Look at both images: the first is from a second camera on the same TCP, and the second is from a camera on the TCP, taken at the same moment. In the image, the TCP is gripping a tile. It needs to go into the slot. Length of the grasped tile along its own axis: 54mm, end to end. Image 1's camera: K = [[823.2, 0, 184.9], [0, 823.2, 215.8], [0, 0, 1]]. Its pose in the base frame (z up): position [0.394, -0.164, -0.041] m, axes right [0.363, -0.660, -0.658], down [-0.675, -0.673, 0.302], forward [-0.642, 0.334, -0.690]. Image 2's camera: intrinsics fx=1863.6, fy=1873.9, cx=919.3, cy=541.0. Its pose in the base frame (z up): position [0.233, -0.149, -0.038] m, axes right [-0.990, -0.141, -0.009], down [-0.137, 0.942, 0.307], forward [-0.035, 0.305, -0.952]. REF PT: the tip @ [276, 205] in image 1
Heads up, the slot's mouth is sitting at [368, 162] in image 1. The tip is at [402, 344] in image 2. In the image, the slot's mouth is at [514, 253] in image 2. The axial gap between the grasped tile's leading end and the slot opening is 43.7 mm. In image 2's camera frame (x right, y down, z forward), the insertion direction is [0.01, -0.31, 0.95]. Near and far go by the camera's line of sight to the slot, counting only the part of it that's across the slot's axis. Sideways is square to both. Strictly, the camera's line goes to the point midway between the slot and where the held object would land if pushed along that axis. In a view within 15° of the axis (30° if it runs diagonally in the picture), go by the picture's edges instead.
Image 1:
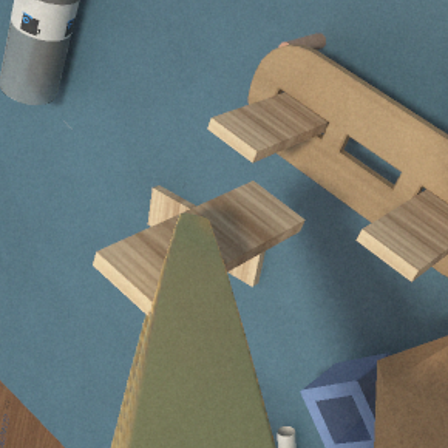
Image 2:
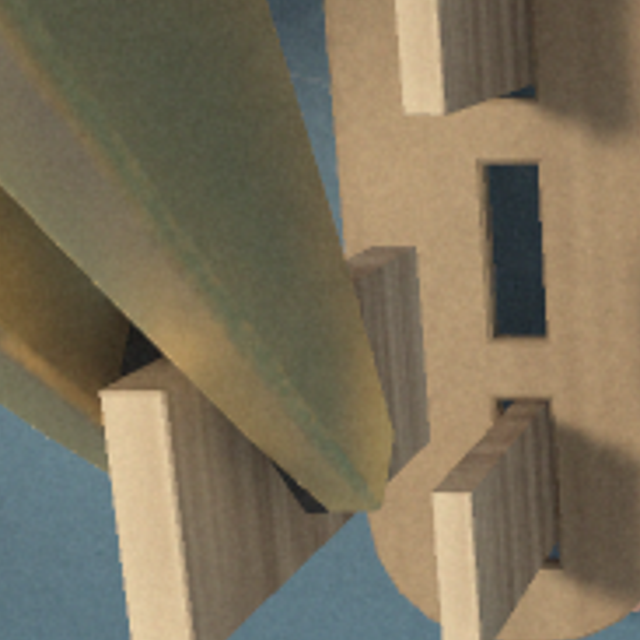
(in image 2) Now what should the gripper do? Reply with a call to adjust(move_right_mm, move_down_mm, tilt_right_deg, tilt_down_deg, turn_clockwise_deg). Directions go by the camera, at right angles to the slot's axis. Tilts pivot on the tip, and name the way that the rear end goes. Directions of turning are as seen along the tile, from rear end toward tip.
adjust(0.2, -0.8, 0, 0, 0)
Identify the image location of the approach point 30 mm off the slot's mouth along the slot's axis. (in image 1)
[309, 192]
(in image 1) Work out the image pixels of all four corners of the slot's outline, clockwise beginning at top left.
[346, 135], [400, 172], [391, 189], [338, 152]
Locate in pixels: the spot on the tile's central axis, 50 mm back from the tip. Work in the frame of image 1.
[134, 277]
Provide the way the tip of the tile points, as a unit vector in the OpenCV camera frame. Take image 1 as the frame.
[0.66, -0.30, 0.69]
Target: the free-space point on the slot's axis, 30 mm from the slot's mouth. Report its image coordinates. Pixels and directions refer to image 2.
[444, 305]
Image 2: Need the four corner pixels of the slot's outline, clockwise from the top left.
[481, 163], [537, 163], [546, 341], [492, 340]
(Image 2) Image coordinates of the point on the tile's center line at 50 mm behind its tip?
[173, 514]
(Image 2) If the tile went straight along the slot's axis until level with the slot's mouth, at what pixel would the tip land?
[512, 260]
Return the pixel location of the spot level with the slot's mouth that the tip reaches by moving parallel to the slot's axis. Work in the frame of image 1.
[366, 160]
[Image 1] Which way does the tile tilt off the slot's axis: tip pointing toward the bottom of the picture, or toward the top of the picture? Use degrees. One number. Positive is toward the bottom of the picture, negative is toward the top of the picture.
0
